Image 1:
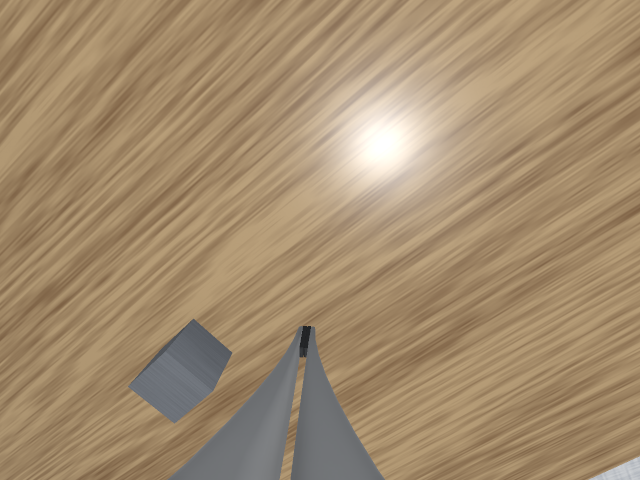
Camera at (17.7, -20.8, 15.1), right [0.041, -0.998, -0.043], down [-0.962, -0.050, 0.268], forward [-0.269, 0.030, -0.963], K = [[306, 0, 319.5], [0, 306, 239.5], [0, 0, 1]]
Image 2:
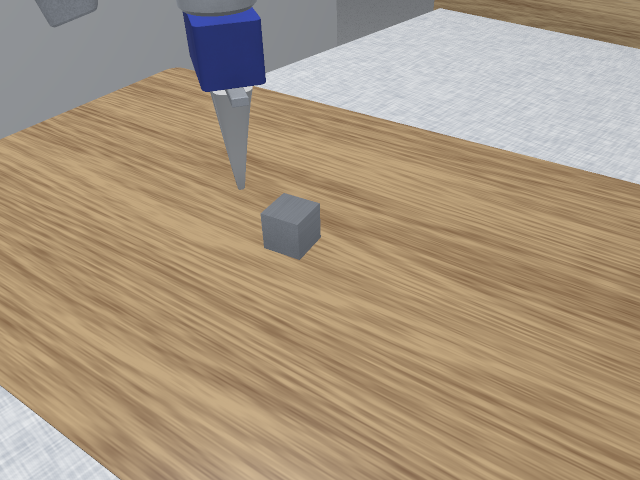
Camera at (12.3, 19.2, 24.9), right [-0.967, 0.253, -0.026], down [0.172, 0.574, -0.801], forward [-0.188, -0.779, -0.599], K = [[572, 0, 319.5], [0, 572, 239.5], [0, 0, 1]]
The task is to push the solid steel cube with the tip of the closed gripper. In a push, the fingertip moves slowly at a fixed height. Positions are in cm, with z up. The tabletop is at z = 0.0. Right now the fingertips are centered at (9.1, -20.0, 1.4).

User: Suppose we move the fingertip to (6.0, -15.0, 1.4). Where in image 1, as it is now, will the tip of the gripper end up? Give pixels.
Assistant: (214, 375)

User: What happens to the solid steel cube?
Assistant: It slides, and turns clockwise by about 20° (seen from above).
